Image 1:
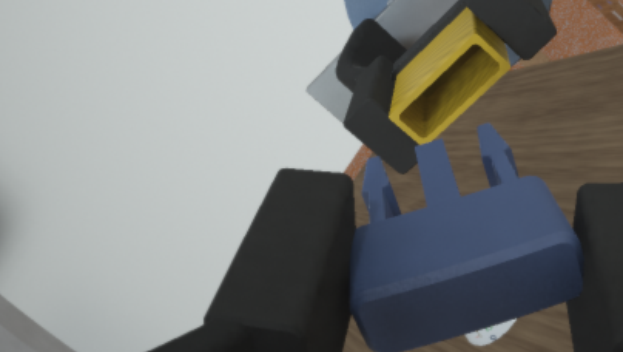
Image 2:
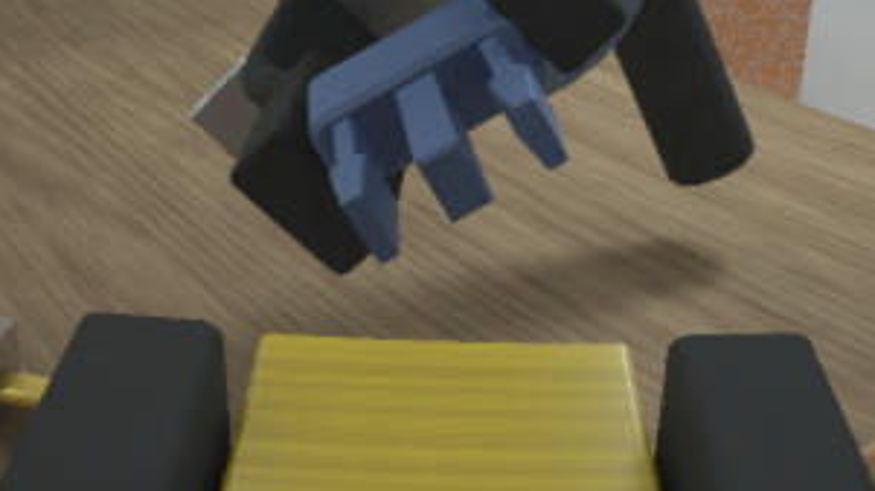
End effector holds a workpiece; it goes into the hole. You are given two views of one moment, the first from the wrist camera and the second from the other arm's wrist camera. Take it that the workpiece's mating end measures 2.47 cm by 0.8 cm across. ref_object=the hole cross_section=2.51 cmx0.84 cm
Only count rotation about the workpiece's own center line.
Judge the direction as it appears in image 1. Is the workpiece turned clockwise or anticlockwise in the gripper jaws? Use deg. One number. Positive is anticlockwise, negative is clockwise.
17
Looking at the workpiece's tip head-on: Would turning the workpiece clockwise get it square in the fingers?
no
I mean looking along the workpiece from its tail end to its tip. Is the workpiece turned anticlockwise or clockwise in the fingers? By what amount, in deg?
anticlockwise, 17°
